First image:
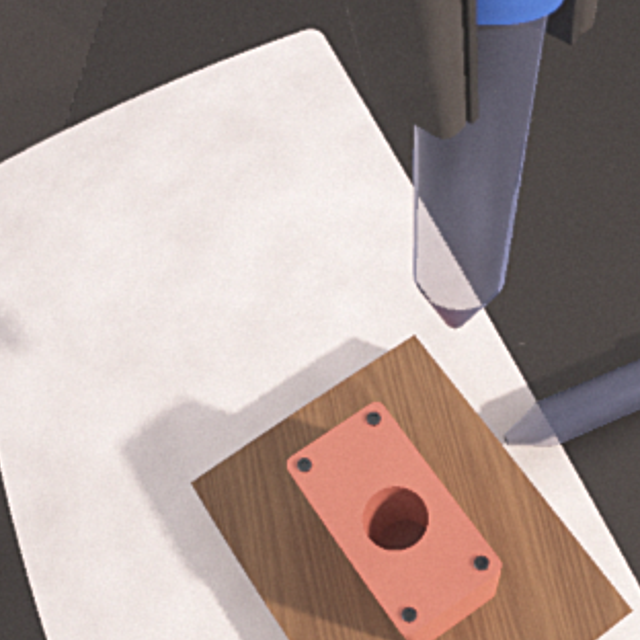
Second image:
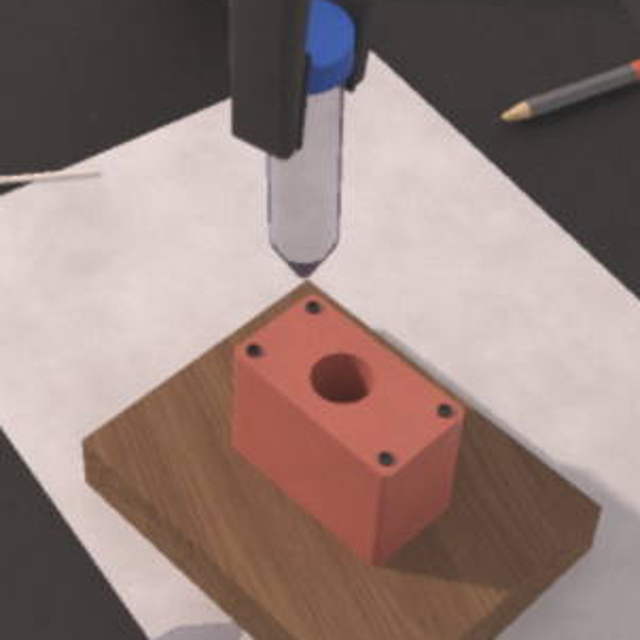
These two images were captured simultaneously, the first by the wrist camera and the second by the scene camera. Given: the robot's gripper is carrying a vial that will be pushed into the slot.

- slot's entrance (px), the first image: (395, 518)
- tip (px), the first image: (455, 320)
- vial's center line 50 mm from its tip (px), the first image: (467, 168)
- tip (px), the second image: (303, 271)
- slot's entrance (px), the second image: (342, 378)
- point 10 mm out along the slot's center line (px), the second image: (343, 359)
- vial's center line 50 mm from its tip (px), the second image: (304, 162)
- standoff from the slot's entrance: 85 mm
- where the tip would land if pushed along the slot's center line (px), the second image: (294, 448)
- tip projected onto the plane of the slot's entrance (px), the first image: (457, 441)

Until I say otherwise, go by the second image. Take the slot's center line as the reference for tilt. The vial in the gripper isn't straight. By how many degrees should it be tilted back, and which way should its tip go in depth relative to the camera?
7°, tip toward the camera

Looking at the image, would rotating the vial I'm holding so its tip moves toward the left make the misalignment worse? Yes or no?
No

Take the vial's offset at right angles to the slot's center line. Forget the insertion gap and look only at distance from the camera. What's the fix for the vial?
Move it away from the camera.

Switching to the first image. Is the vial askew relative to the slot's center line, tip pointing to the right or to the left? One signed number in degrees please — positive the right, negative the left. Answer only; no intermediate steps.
-4

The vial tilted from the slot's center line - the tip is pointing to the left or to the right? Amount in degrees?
left, 4°
